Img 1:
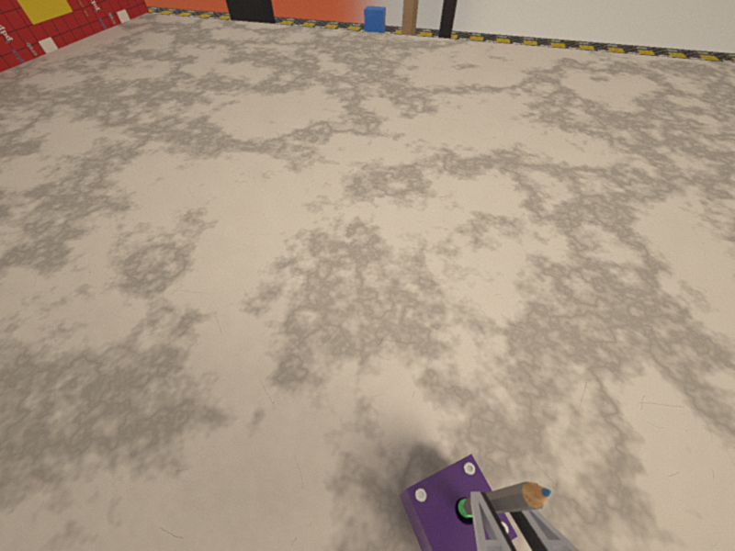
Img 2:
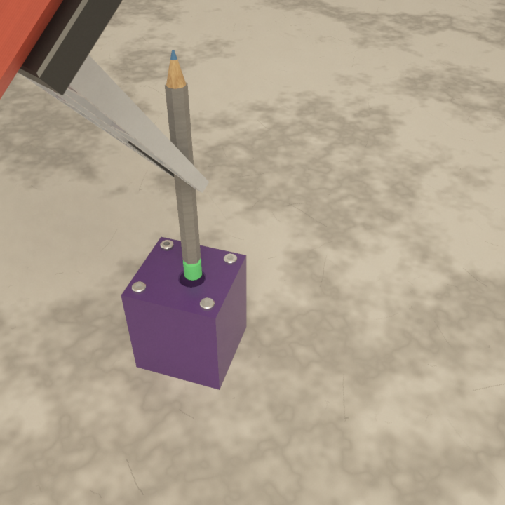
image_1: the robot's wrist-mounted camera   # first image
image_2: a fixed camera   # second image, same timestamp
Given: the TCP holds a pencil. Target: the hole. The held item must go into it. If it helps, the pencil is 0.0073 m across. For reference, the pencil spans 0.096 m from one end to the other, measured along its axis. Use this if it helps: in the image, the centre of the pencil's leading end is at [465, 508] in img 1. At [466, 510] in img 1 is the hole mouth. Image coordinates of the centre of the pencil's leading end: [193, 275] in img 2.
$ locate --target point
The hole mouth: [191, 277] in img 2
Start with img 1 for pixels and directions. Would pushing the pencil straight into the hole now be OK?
Yes. It's lined up and straight, so slide it straight in.
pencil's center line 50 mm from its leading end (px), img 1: [496, 502]
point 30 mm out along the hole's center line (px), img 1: [482, 507]
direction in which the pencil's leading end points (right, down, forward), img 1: [0.00, 0.62, 0.79]
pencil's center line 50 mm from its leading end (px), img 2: [184, 175]
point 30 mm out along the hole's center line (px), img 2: [186, 221]
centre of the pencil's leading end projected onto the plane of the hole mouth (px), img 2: [193, 275]
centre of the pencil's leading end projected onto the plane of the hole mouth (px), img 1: [465, 508]
